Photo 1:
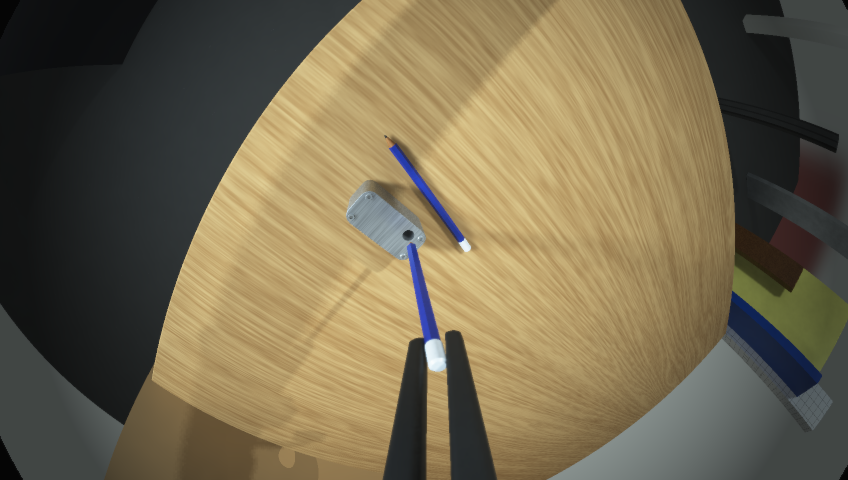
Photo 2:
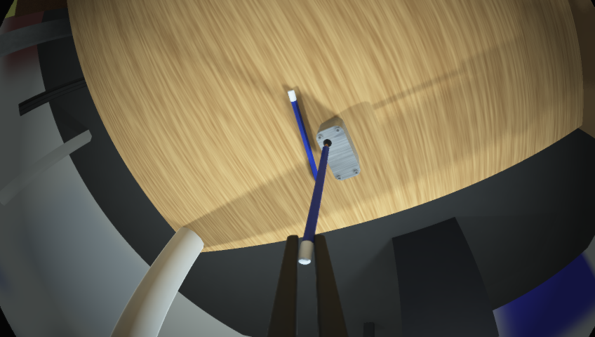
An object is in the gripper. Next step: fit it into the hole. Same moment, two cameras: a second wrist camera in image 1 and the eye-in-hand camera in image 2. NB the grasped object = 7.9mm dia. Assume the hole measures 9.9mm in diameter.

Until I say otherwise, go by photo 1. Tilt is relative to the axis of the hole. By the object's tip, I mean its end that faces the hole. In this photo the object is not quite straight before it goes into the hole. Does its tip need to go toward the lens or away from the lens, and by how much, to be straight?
Toward the lens, 7°

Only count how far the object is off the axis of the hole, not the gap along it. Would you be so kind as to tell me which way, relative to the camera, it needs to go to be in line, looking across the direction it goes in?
Toward the camera

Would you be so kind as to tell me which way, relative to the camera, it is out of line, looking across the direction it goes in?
Away from the camera
